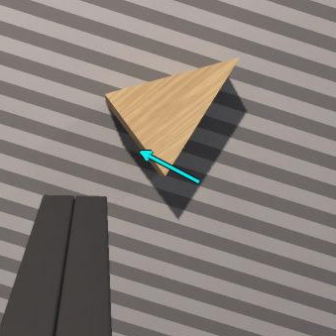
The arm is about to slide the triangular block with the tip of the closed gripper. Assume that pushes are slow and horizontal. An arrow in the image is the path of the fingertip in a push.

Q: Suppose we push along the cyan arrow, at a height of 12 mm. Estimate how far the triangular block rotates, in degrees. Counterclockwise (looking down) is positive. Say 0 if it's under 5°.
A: -36

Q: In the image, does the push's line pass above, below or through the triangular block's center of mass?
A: Below it

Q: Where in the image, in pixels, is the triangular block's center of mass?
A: (166, 112)

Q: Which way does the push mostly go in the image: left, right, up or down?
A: left

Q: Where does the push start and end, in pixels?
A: From (197, 181) to (142, 152)
